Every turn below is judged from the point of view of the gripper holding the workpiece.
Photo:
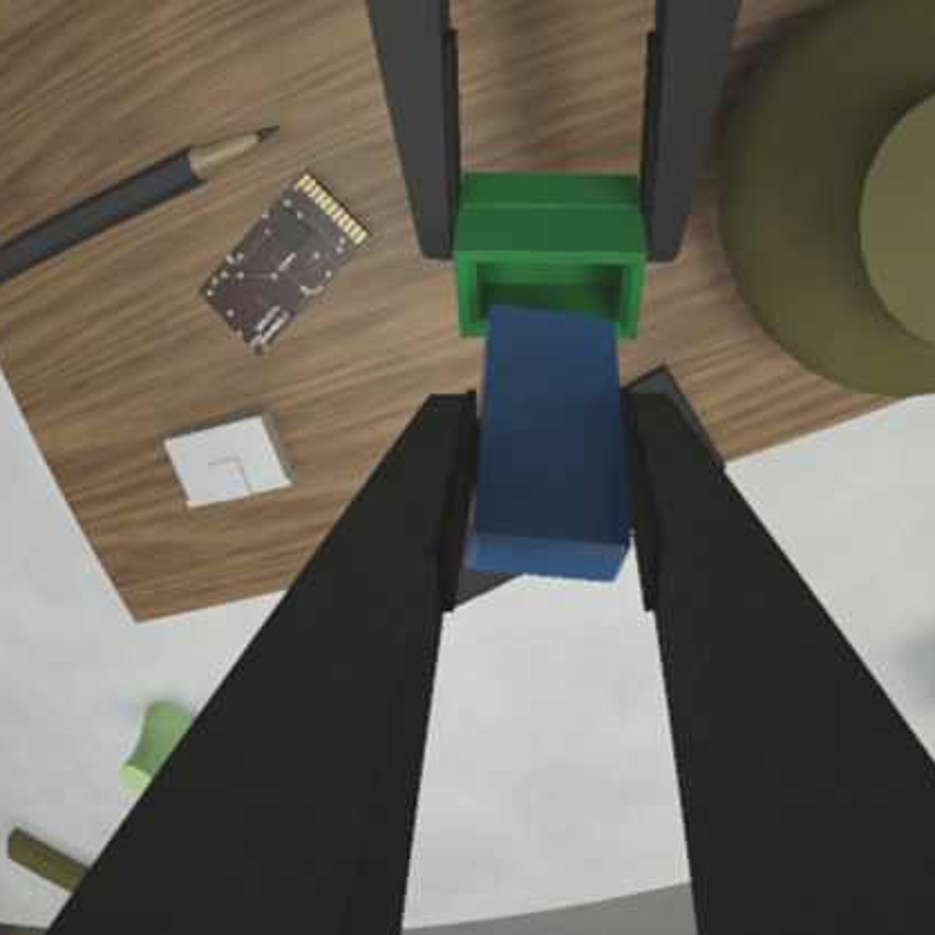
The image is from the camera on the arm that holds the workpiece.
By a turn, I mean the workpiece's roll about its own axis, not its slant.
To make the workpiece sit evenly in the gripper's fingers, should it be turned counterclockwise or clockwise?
Counterclockwise

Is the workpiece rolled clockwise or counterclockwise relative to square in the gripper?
Clockwise
